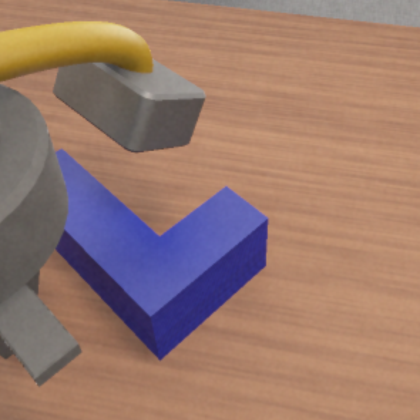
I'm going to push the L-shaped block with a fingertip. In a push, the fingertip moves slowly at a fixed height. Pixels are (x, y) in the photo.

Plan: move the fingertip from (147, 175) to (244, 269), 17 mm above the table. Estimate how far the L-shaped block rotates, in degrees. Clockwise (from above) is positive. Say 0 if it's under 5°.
29
